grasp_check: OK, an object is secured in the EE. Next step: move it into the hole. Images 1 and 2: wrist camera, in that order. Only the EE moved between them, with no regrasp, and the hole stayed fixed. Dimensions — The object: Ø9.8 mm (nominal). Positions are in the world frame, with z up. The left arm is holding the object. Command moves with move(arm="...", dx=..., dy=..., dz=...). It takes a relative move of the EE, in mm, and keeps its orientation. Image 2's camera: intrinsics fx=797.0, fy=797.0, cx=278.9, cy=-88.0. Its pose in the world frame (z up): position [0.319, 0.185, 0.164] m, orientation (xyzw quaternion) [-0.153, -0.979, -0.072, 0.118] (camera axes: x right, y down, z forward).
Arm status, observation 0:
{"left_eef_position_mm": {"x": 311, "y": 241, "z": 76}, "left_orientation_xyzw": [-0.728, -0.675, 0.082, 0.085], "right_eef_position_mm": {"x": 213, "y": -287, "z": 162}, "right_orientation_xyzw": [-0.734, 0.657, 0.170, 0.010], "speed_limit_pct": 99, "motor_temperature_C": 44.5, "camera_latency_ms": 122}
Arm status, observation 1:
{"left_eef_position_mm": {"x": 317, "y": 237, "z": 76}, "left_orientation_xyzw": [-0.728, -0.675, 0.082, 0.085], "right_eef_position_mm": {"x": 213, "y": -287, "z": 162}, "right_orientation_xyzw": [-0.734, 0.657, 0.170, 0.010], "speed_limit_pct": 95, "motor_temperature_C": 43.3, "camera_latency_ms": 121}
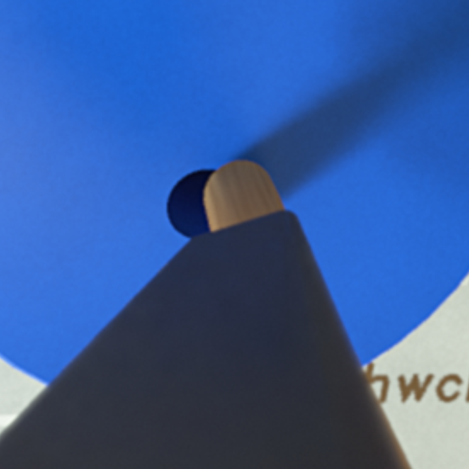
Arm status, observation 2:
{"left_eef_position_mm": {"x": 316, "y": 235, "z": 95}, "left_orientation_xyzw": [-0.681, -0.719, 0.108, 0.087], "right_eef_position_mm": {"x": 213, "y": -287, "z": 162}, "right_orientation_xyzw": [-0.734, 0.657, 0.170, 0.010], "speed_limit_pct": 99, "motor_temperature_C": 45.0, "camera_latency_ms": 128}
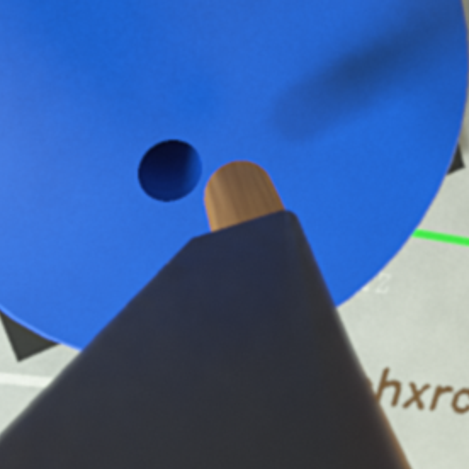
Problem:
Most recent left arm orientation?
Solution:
[-0.681, -0.719, 0.108, 0.087]

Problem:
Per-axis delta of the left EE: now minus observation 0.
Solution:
{"x": 5, "y": -6, "z": 19}

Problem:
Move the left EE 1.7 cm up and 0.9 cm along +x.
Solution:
move(arm="left", dx=9, dy=0, dz=17)
